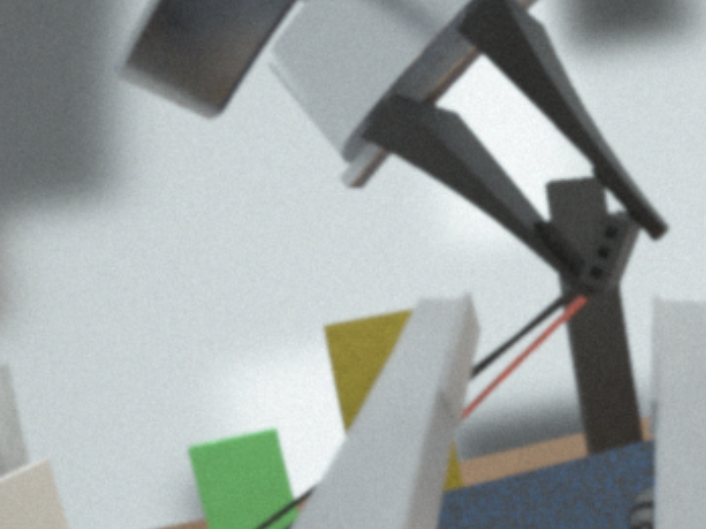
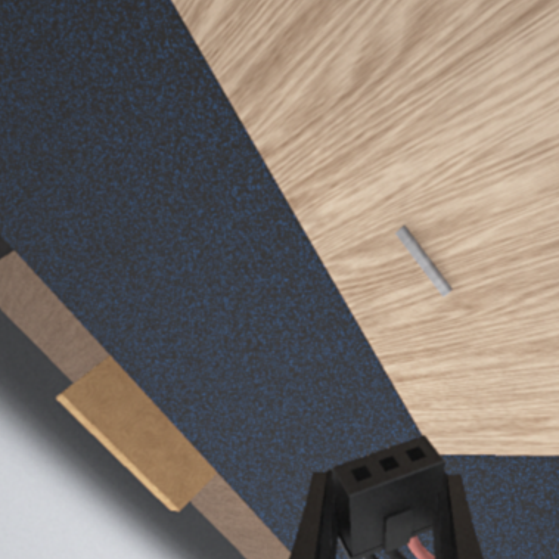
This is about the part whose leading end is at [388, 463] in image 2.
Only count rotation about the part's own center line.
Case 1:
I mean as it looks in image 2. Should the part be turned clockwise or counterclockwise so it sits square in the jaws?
Clockwise
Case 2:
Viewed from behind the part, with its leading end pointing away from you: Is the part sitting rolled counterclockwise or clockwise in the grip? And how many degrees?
Clockwise, 27 degrees
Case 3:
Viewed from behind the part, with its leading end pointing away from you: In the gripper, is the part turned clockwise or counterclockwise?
Clockwise
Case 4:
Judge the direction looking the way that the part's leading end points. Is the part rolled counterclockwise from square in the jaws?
No
